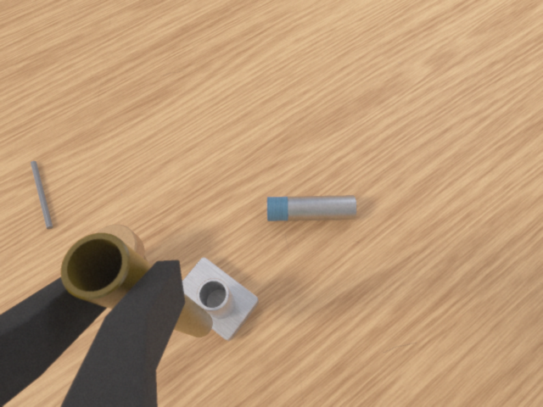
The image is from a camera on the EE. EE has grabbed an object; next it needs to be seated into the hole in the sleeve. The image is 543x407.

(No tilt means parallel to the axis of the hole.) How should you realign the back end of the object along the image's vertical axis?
Tilt it up

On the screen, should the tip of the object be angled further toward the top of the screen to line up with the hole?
No

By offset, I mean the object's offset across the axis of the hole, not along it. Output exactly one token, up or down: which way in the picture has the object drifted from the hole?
down

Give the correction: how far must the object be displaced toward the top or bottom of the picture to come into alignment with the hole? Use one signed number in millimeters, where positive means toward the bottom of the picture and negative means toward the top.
-17 mm

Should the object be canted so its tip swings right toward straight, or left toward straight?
Right

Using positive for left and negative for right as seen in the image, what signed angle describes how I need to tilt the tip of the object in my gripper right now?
-2°

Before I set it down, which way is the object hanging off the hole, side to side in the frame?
Left

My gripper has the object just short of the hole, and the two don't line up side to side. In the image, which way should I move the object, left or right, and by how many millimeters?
Right, 6 mm
